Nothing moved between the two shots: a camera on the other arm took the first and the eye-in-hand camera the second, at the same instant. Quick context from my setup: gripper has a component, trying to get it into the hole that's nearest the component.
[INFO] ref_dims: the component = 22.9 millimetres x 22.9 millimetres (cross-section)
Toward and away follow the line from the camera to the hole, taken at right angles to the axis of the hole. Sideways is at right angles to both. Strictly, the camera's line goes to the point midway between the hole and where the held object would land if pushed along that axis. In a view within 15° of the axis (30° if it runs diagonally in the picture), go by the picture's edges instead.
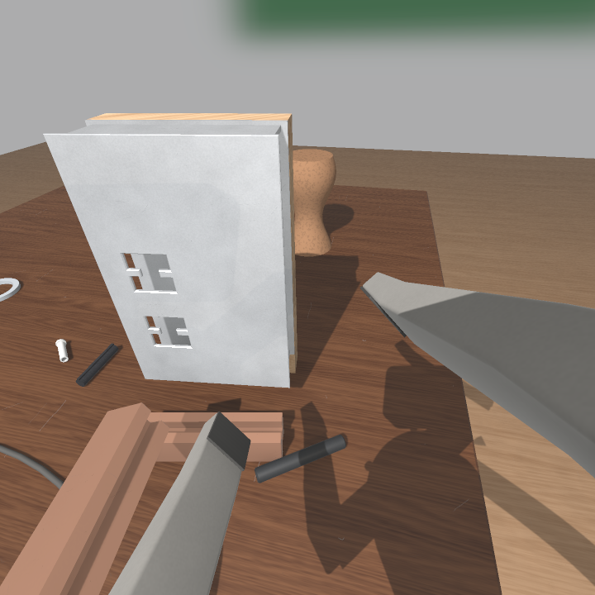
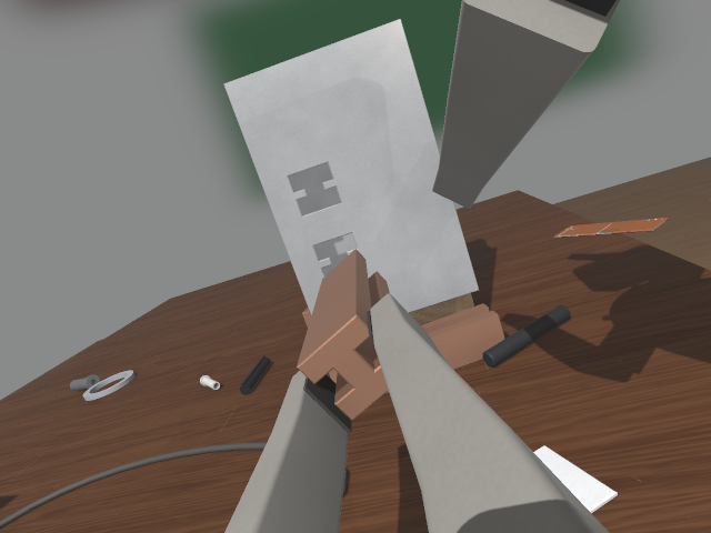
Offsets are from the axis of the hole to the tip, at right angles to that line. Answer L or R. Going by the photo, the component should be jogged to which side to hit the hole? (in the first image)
L
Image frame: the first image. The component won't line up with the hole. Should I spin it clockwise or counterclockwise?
Spin it 24° clockwise.
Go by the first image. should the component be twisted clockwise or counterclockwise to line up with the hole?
clockwise
